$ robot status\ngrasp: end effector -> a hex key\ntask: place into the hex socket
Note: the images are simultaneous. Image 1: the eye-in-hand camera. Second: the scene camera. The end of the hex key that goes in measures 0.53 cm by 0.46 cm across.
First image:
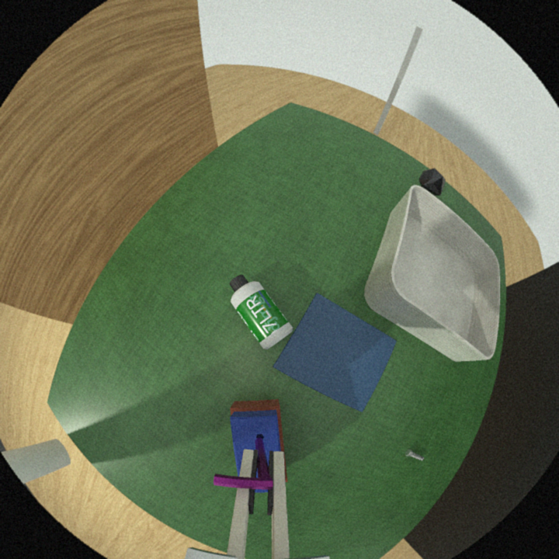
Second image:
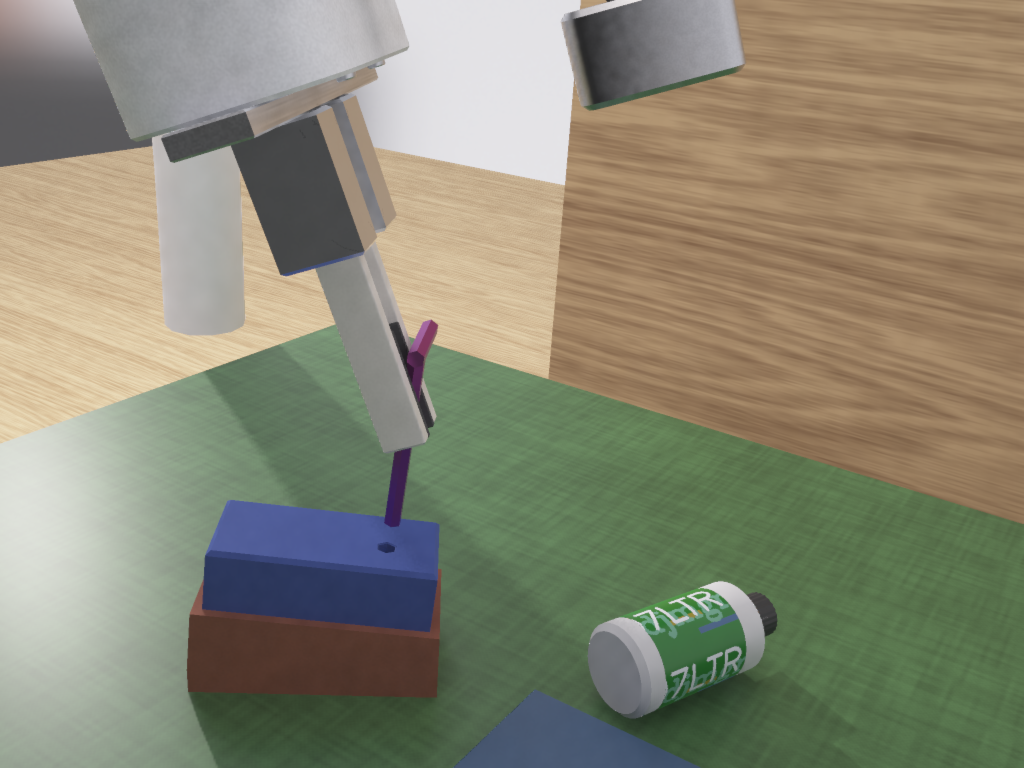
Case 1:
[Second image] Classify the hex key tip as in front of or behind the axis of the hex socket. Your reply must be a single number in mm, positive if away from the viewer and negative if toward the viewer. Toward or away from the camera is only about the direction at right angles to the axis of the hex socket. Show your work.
The second image: leading end at (392, 523), hex socket at (386, 547)
The first image: leading end at (259, 440), hex socket at (260, 437)
Let g be the gap along the axis, d the offset away from the second image's camera, and s the offset to the right in the second image
s ≈ 0.7 mm
In the second image it looks 7.4 mm out along the axis: 0.85 g + 0.52 d = 7.4
In the first image it looks -0.5 mm across the axis (right is positive): -0.98 d - 0.19 s = -0.5
Solving: g = 8.5 mm, d = 0.4 mm
So: 0.4

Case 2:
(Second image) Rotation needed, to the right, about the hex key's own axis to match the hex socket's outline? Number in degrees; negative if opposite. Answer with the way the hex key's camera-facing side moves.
8

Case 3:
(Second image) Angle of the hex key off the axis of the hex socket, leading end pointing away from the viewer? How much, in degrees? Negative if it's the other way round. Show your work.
If it were straight, the hex key would be seen about 60° from end-on
It's seen about 55° from end-on
Its tail end leans 60 - 55 = 5° toward the viewer, so its leading end points away from the viewer
So: 5

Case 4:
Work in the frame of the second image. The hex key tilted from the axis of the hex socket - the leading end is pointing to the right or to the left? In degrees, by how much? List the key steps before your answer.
Leading end at (392, 523)
50 mm back along its center line: (413, 378)
If it were straight, that would be at (411, 371)
The difference has a component of 3.0 px to the right
At about 3.53 px/mm, that's 3.0 / 3.53 = 0.8 mm
Its tail end leans asin(0.8 / 50) = 1° that way, so its leading end points to the left
So: Left, 1°
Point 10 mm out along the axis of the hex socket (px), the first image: (259, 442)
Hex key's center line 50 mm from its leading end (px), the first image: (264, 475)
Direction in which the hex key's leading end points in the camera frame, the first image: [-0.13, 0.42, 0.90]
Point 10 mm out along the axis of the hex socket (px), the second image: (390, 519)
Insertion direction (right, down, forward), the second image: [-0.15, 0.91, 0.37]
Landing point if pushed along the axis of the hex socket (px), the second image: (389, 547)
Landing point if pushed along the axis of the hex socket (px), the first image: (259, 436)
